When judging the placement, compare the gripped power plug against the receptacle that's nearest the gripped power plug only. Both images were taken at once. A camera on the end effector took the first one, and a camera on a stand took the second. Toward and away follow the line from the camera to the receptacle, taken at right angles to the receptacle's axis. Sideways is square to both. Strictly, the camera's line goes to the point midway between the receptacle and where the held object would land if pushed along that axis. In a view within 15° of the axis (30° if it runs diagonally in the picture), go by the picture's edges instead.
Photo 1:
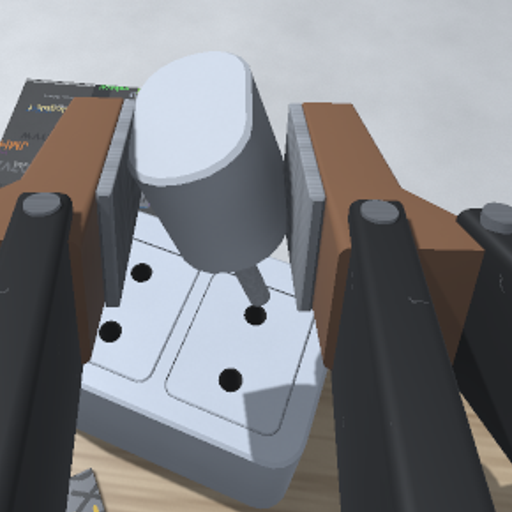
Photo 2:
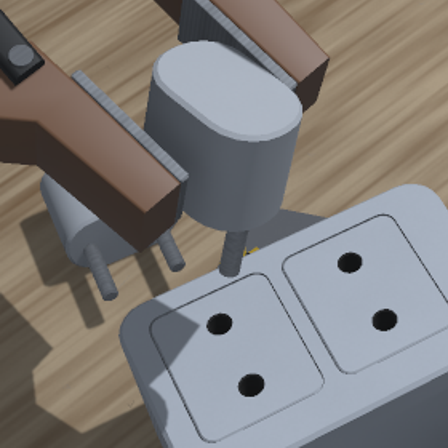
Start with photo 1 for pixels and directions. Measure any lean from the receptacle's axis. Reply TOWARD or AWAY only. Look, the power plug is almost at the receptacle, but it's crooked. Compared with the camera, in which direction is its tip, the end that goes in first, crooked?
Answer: TOWARD
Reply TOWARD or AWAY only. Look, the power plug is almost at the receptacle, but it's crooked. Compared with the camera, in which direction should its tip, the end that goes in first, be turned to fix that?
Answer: AWAY
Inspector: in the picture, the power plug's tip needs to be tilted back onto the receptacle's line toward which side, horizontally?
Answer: Left
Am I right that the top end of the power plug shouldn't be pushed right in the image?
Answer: No
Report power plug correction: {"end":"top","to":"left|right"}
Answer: {"end":"top","to":"right"}
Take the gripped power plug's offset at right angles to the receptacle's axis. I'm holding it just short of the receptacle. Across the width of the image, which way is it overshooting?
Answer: To the right.
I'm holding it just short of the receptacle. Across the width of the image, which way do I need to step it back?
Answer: To the left.
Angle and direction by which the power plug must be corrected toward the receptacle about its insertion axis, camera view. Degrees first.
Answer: 21° clockwise
